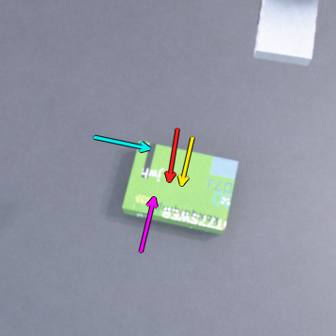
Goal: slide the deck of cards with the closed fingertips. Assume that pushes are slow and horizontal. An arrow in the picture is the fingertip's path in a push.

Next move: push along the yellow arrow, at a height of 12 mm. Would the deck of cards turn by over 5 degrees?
No.
